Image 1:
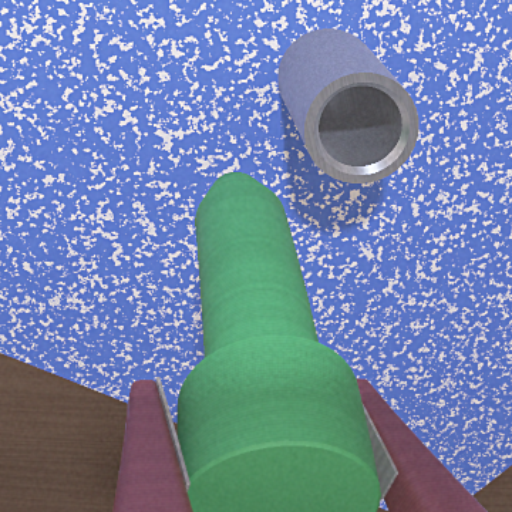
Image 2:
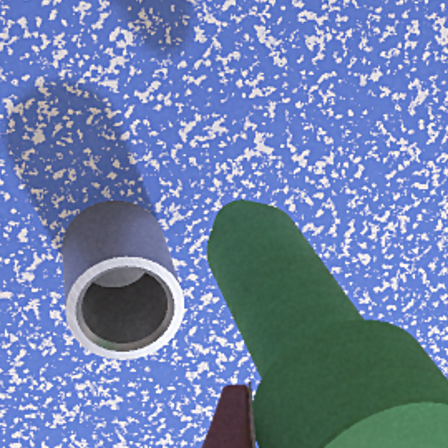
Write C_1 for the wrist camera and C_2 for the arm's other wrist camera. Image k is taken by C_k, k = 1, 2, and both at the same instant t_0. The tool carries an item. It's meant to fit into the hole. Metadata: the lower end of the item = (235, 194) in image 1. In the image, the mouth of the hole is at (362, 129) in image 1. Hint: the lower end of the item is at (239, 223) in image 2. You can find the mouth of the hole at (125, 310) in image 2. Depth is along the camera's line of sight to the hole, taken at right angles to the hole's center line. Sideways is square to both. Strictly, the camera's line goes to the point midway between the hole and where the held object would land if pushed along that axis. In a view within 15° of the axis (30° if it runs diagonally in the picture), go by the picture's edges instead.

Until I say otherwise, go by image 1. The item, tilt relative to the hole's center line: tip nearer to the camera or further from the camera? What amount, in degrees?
further, 1 degree
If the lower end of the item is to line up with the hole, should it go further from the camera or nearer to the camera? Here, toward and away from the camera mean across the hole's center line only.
nearer
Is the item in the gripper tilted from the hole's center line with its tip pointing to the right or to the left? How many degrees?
right, 1 degree
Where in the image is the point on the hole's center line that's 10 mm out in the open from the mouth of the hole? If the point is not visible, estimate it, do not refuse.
(374, 148)
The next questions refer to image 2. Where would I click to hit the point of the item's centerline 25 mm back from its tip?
(267, 271)
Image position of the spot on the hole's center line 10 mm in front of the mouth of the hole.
(129, 330)
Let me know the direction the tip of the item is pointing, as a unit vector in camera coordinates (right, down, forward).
[-0.22, -0.37, 0.90]
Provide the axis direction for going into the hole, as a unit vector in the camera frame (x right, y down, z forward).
[-0.19, -0.37, 0.91]
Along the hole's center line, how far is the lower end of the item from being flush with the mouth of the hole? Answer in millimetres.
3.0 mm
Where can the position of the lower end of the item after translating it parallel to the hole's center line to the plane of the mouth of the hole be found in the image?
(236, 218)
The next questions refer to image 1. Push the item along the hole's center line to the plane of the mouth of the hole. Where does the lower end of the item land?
(234, 188)
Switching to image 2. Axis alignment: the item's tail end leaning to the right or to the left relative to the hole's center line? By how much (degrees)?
right, 1 degree
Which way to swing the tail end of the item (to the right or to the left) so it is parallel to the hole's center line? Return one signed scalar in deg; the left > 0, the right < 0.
1
